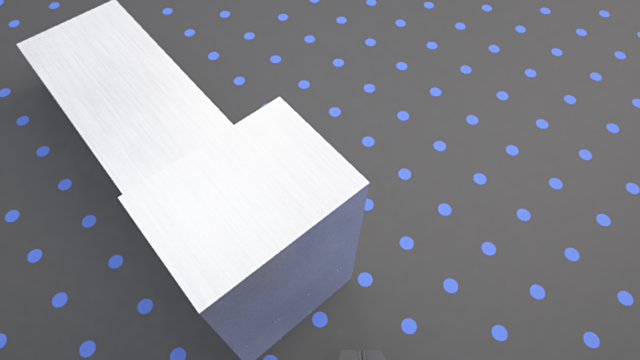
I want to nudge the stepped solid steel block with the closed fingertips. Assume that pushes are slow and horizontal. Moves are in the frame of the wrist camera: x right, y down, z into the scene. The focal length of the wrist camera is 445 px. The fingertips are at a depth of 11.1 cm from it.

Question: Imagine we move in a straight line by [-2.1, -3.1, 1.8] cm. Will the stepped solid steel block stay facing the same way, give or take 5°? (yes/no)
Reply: no

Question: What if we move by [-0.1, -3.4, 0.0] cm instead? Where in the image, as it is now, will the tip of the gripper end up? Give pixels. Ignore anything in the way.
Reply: [356, 223]

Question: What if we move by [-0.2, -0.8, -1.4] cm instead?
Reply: [356, 346]
